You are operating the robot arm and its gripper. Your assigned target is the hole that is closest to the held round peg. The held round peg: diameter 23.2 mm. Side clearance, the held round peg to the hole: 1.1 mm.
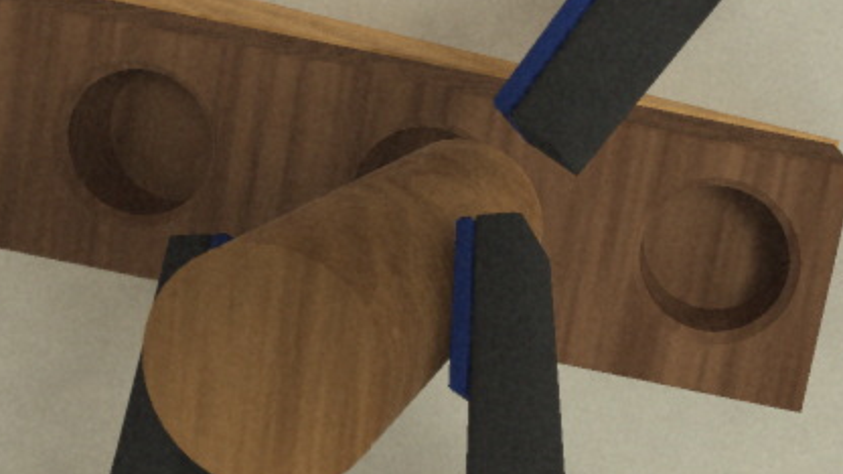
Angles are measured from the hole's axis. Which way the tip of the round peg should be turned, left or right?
It should be turned to the left.
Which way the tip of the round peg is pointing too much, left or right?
It points too much to the right.
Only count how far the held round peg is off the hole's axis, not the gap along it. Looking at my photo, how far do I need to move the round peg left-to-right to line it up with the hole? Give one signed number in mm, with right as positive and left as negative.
-13.3 mm
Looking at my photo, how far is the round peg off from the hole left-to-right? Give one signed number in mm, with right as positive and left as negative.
+13.3 mm
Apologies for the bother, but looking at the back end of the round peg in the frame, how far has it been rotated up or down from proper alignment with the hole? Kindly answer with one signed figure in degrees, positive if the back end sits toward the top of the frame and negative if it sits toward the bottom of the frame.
-2°
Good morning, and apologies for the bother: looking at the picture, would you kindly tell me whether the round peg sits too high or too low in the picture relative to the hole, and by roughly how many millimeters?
Too high, by 3.4 mm
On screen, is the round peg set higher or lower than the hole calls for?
higher
